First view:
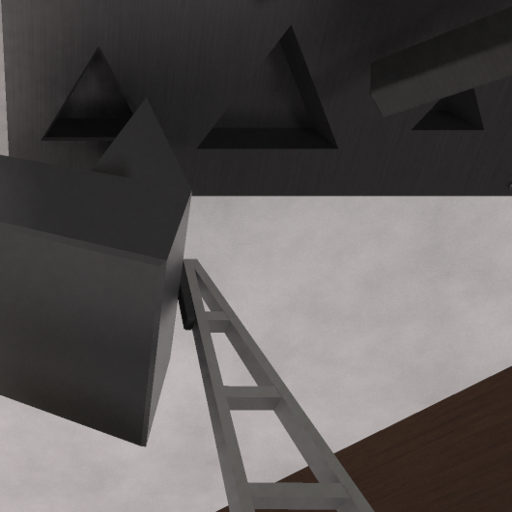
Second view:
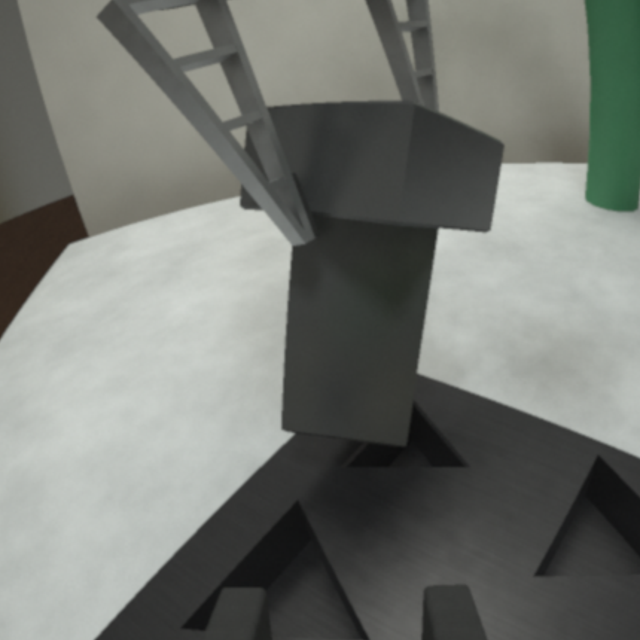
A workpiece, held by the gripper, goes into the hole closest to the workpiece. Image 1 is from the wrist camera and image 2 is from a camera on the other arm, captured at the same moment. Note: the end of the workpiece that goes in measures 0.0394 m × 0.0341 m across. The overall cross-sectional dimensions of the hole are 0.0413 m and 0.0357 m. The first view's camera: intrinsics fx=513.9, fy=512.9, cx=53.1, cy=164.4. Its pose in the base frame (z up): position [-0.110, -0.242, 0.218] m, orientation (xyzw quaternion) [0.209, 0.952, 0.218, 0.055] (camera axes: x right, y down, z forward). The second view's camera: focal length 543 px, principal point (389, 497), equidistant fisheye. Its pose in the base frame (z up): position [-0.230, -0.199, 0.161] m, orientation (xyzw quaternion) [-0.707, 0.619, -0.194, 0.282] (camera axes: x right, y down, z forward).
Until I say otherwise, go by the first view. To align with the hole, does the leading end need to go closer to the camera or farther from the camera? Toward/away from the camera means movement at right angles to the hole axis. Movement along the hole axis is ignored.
closer
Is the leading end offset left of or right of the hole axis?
right
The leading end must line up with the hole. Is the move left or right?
left
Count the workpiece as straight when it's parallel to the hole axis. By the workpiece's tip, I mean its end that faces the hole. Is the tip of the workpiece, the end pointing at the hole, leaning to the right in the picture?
Yes
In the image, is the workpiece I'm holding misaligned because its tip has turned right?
Yes
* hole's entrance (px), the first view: (96, 110)
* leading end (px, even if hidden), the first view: (142, 153)
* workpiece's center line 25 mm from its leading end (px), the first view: (124, 183)
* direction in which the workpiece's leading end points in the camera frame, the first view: [0.39, -0.42, 0.82]
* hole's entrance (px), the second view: (406, 440)
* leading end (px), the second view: (347, 426)
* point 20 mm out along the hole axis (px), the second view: (403, 397)
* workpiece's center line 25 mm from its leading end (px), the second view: (354, 353)
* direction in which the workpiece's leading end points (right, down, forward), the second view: [-0.12, 0.85, 0.52]
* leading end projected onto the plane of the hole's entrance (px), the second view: (353, 458)
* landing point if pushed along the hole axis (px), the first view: (137, 137)
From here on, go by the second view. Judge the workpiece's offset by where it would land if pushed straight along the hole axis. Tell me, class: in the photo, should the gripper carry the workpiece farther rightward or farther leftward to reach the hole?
It should carry it farther rightward.
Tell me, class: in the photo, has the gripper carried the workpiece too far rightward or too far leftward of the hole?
It has carried it too far leftward.
